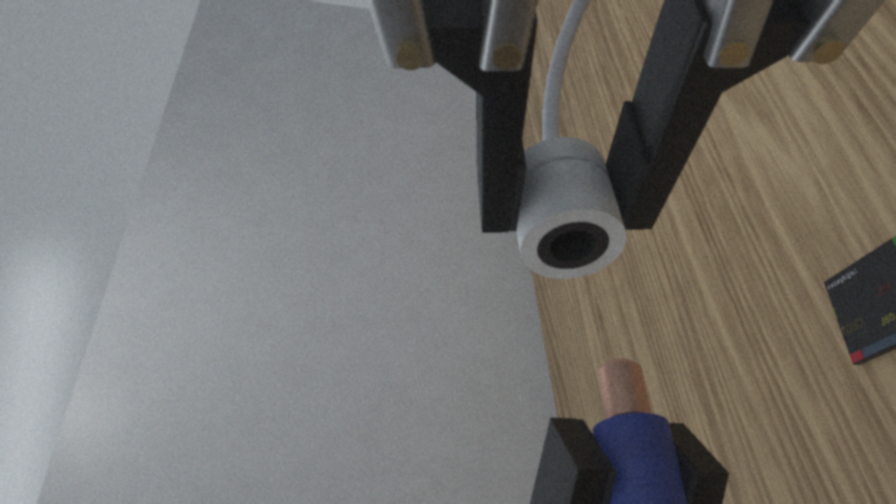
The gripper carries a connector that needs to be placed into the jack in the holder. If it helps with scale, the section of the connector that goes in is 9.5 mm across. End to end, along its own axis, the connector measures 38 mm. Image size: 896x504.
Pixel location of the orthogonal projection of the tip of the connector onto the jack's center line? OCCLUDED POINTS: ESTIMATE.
(589, 316)
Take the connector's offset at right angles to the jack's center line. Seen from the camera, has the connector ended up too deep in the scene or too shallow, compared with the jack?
Too deep
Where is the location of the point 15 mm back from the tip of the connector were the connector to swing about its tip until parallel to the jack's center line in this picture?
(634, 428)
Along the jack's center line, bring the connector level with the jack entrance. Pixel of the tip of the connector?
(601, 297)
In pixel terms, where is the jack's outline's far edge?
(576, 260)
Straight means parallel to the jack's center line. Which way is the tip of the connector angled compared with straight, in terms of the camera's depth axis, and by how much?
Toward the camera, 4°
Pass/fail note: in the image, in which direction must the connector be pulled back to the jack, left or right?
Left
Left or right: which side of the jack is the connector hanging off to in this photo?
right
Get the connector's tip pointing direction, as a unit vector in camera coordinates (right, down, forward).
[-0.02, -0.81, 0.58]
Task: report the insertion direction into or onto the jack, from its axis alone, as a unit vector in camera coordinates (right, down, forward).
[-0.05, -0.76, 0.65]
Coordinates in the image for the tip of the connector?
(618, 364)
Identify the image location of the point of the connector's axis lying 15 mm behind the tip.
(631, 431)
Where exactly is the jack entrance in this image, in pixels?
(572, 246)
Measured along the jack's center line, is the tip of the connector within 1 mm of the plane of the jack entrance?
no
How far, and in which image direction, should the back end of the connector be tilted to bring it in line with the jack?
3° to the right
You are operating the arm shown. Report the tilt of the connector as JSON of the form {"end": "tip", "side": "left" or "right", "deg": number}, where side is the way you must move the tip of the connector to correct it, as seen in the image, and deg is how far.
{"end": "tip", "side": "left", "deg": 3}
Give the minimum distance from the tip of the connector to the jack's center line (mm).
21.5
